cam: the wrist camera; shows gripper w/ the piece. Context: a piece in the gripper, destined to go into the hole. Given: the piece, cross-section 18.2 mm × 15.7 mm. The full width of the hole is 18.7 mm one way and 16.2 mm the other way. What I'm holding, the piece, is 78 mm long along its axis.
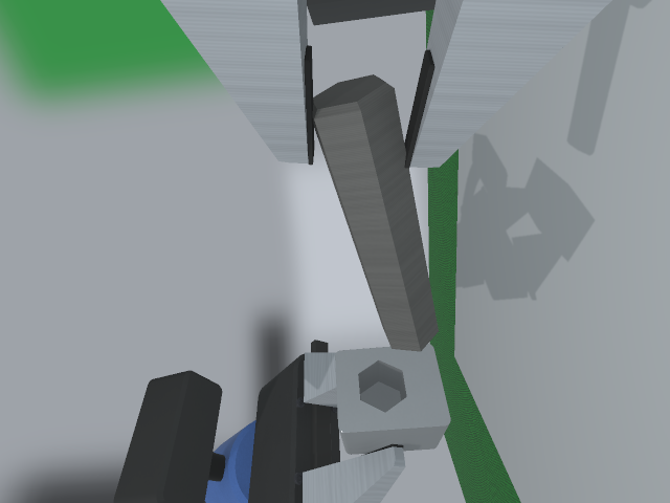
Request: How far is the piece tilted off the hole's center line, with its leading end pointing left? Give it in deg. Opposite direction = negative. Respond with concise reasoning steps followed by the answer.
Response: Leading end at [410, 331]
50 mm back along its center line: [377, 207]
If it were straight, that would be at [426, 223]
The difference has a component of 50.2 px left
At about 4.42 px/mm, that's 50.2 / 4.42 = 11.4 mm
Its tail end leans asin(11.4 / 50) = 13° that way, so its leading end points right
=> -13

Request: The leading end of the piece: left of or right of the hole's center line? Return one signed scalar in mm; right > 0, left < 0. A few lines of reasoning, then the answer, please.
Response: Leading end at [410, 331], hole at [381, 385]
Gap along the axis ≈ 21.6 mm
Pushed straight in, it lands at [406, 358]
Its miss has a component of 21.9 px right
Scale that way ≈ 2.8 px/mm
Offset = 21.9 / 2.8 = 7.8 mm
=> +7.8

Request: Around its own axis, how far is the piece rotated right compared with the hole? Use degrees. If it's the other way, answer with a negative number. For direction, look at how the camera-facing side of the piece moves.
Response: +12

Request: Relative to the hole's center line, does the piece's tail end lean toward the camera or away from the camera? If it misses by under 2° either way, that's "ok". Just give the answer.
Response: Away

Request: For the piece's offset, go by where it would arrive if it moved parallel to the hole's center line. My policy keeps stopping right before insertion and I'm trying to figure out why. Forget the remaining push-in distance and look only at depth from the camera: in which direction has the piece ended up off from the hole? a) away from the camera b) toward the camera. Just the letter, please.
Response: a

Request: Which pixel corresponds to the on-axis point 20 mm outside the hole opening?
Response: [382, 362]

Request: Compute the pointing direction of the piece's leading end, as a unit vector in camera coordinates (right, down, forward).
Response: [0.29, 0.73, 0.62]

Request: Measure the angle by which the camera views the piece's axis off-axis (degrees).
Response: 36
